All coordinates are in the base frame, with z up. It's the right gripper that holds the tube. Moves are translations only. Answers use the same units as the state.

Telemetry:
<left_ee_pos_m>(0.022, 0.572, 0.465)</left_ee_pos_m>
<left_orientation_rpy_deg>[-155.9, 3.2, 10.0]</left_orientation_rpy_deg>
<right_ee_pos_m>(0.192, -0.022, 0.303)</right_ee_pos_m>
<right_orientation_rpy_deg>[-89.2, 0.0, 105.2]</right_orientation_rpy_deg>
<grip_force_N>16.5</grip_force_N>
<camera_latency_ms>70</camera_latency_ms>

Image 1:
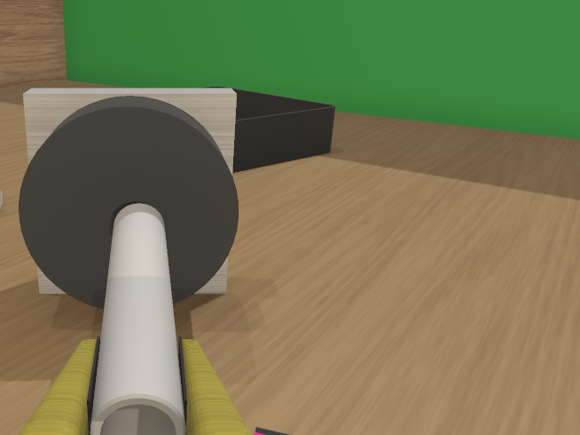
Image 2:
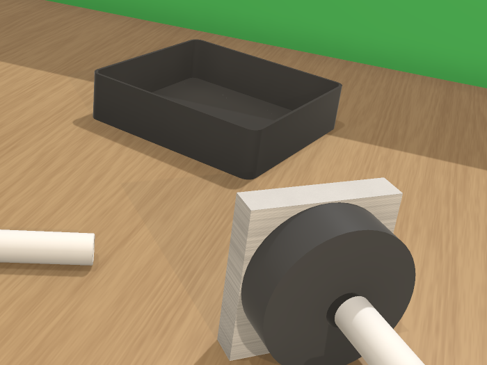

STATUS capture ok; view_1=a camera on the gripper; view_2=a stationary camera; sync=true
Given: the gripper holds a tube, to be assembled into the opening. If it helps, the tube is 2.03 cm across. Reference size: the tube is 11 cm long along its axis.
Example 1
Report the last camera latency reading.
70 ms
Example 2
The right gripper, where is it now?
(0.192, -0.022, 0.303)
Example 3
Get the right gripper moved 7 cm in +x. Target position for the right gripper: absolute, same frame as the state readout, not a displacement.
(0.262, -0.022, 0.303)
